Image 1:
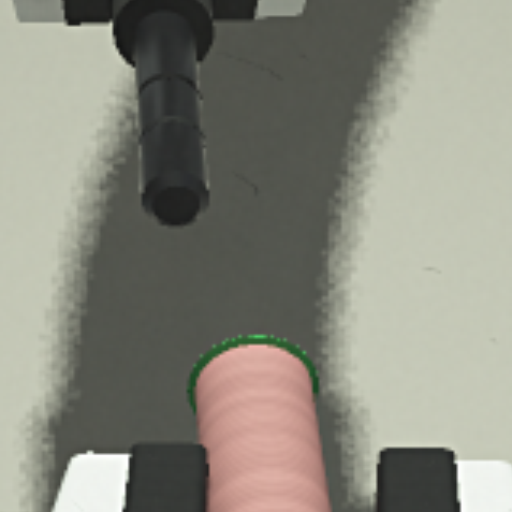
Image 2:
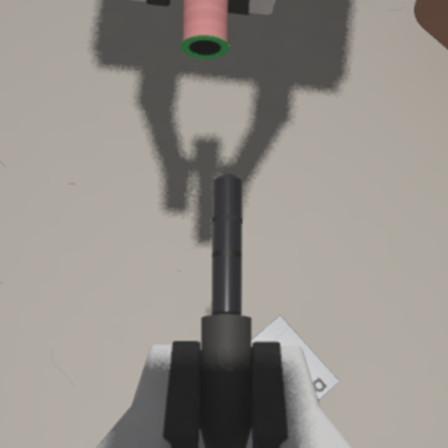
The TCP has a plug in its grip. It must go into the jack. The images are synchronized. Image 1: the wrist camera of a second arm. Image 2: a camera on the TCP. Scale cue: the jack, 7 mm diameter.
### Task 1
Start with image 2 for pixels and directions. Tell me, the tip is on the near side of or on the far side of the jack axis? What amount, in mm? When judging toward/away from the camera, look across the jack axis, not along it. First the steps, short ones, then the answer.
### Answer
Image 2: tip at [227, 177], jack at [205, 47]
Image 1: tip at [176, 205], jack at [253, 388]
Let g be the gap along the axis, d the offset away from image 2's camera, and s the offset to the right in image 2
s ≈ 5.2 mm
In image 2 it looks 25.0 mm out along the axis: 0.9 g + 0.44 d - 0.01 s = 25.0
In image 1 it looks 17.5 mm out along the axis: 0.62 g - 0.78 d + 0.05 s = 17.5
Solving: g = 27.8 mm, d = 0.0 mm
So: 0.0 mm
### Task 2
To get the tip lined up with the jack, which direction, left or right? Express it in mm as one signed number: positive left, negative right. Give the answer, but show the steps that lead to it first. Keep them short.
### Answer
Tip at [227, 177], jack at [205, 47]
Gap along the axis ≈ 27.9 mm
Pushed straight in, it lands at [229, 48]
Its miss has a component of 24.3 px right
Scale that way ≈ 4.7 px/mm
Offset = 24.3 / 4.7 = 5.2 mm
So: 5.2
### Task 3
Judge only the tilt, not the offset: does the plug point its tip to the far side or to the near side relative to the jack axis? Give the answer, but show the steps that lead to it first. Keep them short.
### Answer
If it were straight, the plug would be seen about 74° from end-on
It's seen about 70° from end-on
Its tail end leans 74 - 70 = 4° to the near side, so its tip points to the far side
So: far side
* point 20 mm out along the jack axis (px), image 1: [237, 249]
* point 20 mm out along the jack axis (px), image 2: [203, 140]
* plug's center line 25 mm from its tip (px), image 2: [226, 294]
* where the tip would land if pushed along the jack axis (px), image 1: [189, 393]
